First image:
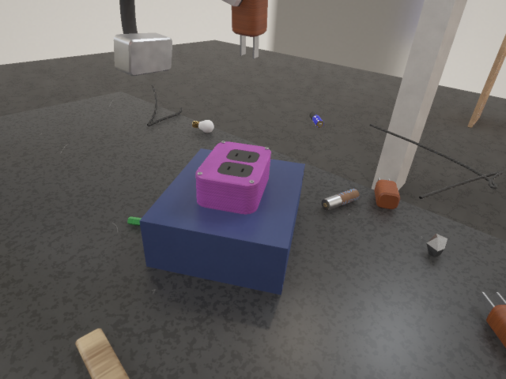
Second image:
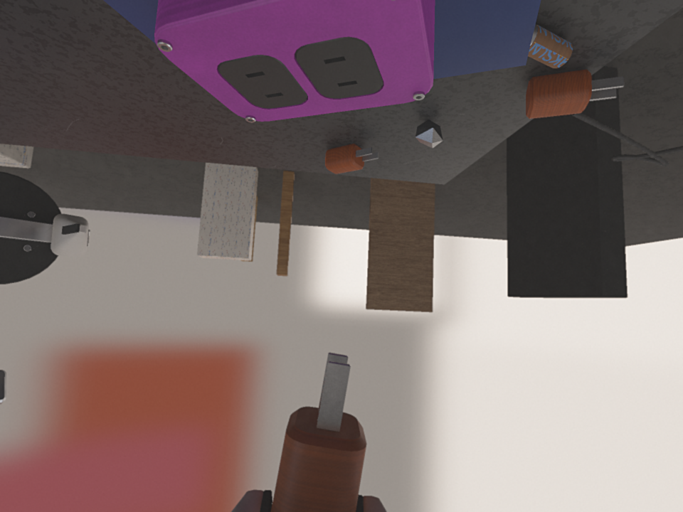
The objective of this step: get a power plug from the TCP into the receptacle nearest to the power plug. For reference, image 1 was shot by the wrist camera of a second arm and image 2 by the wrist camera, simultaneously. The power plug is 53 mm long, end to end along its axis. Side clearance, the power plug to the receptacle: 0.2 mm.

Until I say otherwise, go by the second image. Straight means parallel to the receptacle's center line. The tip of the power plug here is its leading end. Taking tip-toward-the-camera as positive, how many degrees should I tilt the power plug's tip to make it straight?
-2 degrees

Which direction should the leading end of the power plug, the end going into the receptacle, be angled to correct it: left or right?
left

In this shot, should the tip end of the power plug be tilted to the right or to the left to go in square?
It should be tilted to the left.

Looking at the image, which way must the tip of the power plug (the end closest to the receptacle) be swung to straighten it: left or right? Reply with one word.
left

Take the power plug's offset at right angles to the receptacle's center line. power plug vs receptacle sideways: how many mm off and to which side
3.6 mm, right

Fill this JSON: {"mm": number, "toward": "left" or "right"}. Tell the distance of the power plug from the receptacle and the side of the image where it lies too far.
{"mm": 3.6, "toward": "right"}

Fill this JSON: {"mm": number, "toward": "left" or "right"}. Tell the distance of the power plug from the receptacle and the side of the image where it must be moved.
{"mm": 3.6, "toward": "left"}
